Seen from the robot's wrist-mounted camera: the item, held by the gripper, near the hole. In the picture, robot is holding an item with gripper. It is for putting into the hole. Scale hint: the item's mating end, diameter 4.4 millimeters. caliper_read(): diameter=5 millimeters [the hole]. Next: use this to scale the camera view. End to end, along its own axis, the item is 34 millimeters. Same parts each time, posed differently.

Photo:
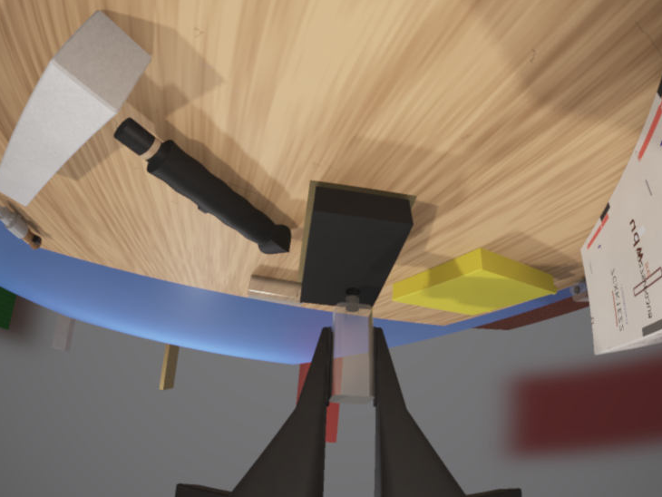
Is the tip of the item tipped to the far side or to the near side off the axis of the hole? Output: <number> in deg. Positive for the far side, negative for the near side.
0

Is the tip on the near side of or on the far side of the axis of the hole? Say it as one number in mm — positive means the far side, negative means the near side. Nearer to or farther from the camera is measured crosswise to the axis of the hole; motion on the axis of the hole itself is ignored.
0

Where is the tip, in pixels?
[352, 298]

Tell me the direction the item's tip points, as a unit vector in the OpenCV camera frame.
[0.04, -0.75, 0.66]

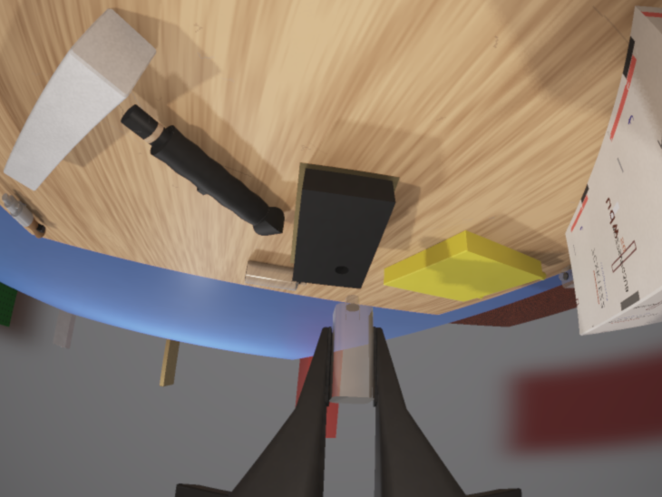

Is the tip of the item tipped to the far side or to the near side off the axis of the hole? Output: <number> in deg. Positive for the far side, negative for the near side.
-2

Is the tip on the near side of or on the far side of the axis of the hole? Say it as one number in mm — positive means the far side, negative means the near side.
-1

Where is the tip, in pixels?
[352, 297]

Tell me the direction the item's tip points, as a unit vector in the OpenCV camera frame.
[0.04, -0.78, 0.63]

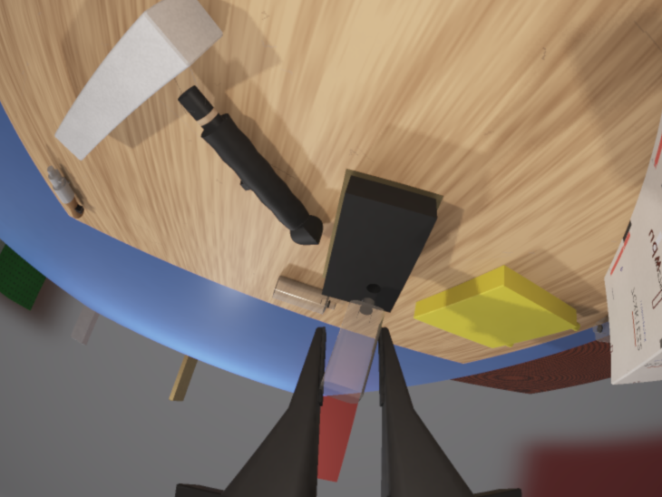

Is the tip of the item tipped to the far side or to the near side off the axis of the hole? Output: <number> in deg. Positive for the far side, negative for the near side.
0

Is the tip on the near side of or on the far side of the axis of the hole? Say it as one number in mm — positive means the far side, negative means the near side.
1

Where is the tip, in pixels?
[368, 301]

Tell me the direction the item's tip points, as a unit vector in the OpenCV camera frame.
[0.29, -0.63, 0.72]

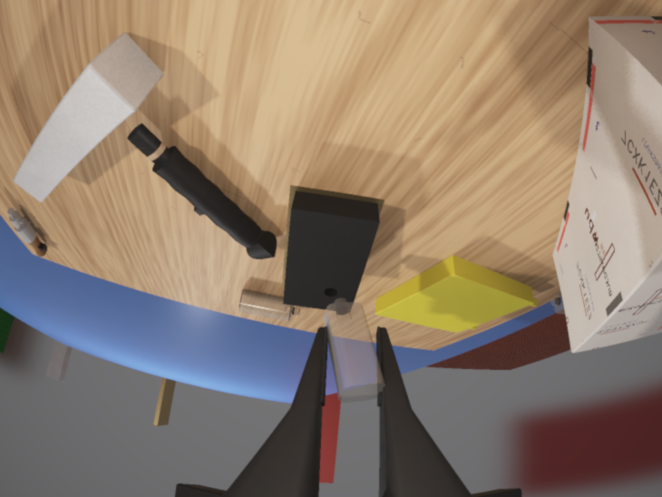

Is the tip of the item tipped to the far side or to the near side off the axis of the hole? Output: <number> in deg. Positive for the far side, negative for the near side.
3

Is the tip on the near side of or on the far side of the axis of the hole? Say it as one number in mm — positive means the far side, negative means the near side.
-5

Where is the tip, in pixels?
[340, 301]

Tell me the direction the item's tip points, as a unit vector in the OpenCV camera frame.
[-0.15, -0.61, 0.77]

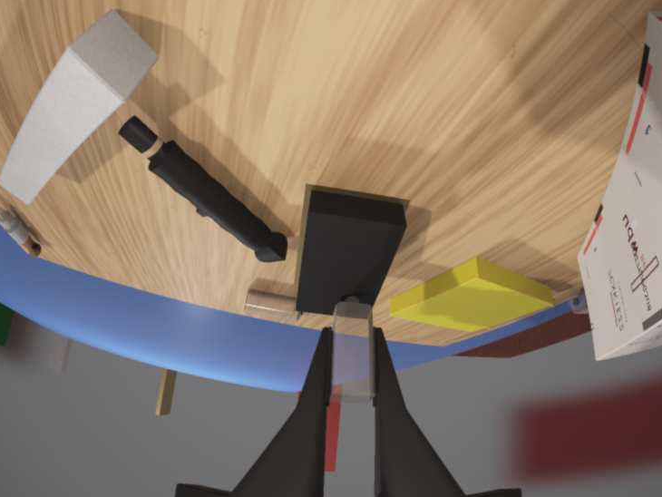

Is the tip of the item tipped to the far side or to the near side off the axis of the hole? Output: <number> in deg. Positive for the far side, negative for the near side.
0

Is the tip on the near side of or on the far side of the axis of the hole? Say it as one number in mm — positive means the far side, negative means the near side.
0

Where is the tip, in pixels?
[352, 299]

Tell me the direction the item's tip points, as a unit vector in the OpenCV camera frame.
[0.04, -0.69, 0.72]

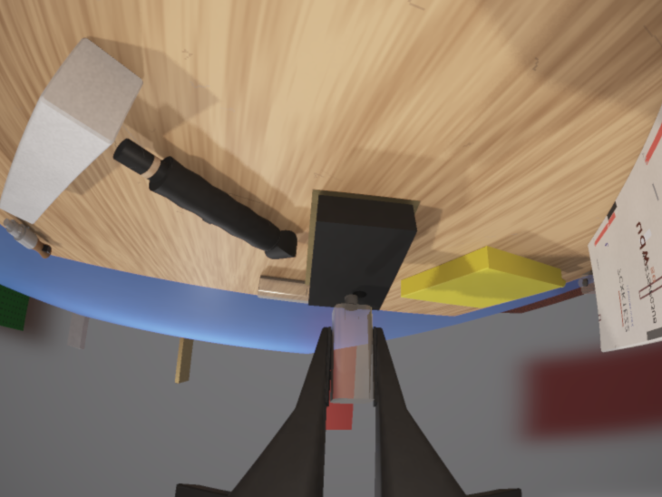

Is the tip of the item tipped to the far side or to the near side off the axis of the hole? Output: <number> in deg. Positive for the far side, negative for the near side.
-3

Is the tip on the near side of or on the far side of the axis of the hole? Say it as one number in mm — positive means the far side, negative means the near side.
-3

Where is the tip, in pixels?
[351, 297]

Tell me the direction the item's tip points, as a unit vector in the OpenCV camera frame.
[0.02, -0.81, 0.59]

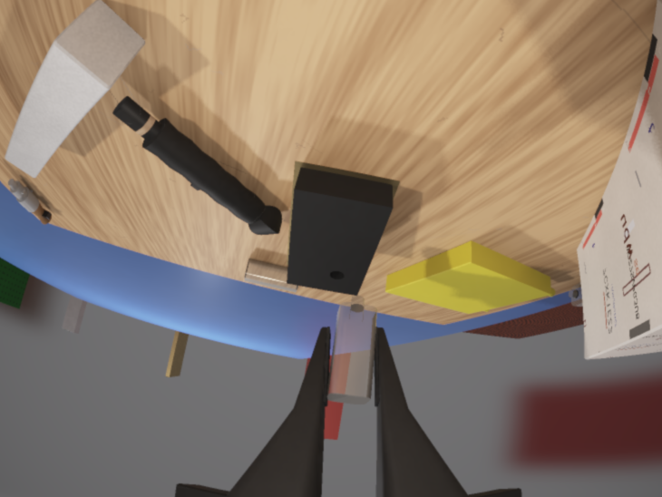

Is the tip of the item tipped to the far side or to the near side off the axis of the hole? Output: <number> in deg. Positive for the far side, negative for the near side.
0

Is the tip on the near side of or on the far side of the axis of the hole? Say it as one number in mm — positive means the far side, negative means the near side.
2

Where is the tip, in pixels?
[358, 298]

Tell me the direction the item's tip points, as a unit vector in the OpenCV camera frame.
[0.13, -0.75, 0.65]
